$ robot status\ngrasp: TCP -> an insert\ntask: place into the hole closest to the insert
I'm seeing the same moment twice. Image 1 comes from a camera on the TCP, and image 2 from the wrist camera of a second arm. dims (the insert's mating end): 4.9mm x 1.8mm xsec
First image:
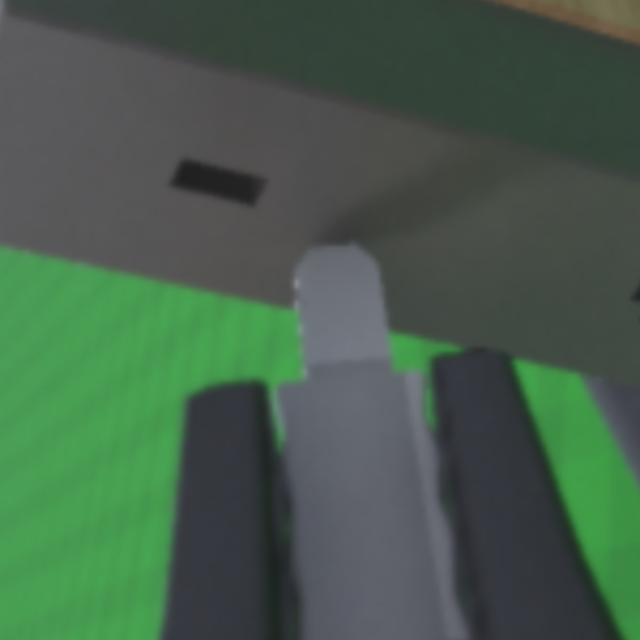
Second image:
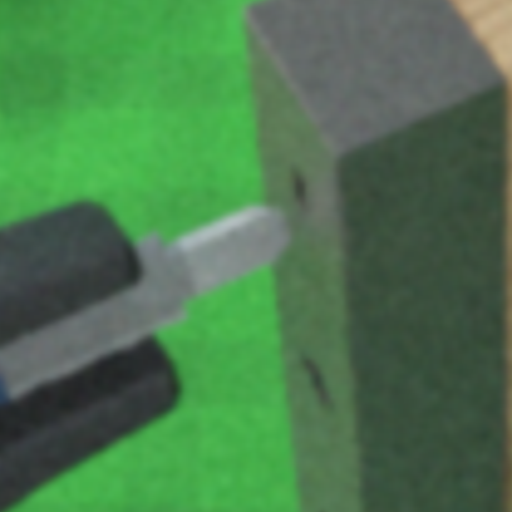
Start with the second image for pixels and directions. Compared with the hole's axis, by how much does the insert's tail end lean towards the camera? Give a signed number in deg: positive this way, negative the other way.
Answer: 0
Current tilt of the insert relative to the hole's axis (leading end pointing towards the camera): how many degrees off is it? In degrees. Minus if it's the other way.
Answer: 0
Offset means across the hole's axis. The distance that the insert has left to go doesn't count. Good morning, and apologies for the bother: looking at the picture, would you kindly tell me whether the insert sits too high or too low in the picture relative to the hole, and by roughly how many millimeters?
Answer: Too low, by 2.1 mm
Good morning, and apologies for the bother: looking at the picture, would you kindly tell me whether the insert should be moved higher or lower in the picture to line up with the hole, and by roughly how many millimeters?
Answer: Higher, by 2.1 mm
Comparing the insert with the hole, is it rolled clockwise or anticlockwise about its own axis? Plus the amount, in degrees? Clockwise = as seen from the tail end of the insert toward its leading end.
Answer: Anticlockwise, 24°
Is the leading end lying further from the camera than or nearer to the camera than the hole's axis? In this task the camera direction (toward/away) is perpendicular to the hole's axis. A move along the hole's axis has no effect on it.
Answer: Further
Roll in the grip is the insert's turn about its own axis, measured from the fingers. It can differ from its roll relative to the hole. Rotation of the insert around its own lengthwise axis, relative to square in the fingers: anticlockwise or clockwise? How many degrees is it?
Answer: Clockwise, 4°
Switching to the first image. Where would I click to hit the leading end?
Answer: (333, 252)
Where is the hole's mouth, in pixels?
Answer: (219, 183)
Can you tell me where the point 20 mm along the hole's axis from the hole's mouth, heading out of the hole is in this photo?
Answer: (232, 453)
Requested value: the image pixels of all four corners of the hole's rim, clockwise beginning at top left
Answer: (182, 158), (269, 180), (255, 207), (169, 186)
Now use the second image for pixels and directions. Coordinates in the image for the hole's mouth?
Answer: (299, 190)
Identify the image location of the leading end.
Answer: (285, 224)
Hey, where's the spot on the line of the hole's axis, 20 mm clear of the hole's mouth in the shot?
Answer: (87, 285)
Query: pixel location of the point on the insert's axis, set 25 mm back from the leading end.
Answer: (28, 340)
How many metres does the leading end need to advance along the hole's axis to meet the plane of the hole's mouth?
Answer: 0.0006 m
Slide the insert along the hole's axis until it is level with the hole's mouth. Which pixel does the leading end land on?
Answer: (290, 221)
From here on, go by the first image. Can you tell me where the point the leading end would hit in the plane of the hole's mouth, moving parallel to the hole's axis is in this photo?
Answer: (332, 245)
